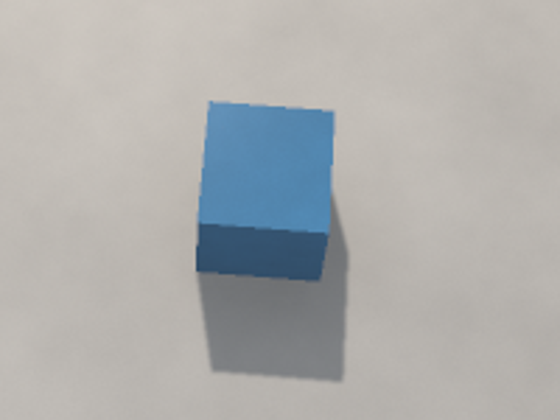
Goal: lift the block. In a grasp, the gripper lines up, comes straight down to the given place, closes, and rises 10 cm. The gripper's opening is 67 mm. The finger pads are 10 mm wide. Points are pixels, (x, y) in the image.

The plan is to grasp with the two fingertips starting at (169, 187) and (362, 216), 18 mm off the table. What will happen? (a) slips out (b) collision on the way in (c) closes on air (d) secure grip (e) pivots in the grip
d
